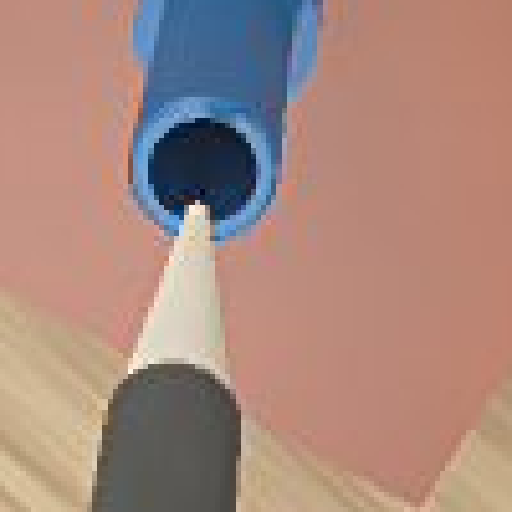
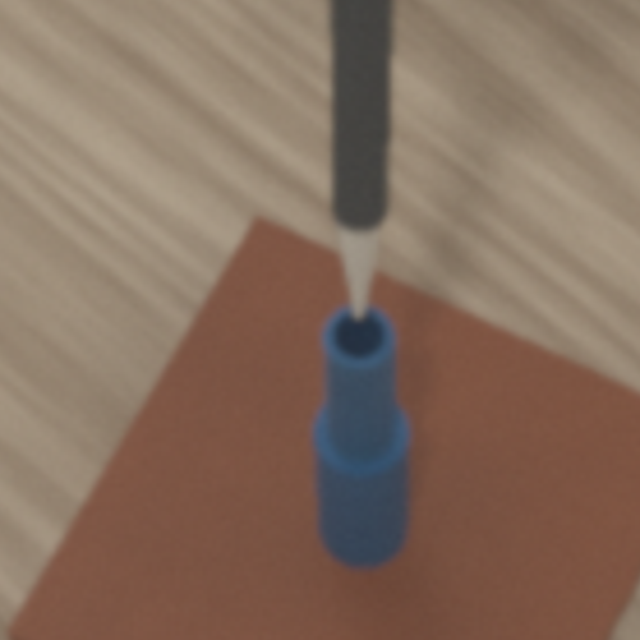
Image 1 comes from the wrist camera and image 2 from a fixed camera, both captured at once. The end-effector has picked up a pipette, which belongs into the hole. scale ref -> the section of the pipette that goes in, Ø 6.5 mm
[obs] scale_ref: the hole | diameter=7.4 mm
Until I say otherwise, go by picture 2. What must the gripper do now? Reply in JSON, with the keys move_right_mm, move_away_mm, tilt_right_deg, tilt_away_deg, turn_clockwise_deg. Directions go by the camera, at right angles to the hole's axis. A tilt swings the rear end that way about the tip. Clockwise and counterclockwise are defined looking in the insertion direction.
{"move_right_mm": 0.0, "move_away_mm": 0.3, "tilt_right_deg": -1, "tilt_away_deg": 1, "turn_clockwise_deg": 0}
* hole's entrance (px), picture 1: (202, 171)
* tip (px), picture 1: (197, 212)
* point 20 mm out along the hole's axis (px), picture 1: (185, 279)
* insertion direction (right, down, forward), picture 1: [0.07, -0.30, 0.95]
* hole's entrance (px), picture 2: (359, 335)
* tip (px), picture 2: (358, 313)
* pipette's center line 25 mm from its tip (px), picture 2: (359, 232)
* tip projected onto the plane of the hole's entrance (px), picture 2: (359, 336)
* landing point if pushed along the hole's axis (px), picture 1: (203, 175)
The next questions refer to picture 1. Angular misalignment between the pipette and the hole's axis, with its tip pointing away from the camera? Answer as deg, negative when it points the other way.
-1
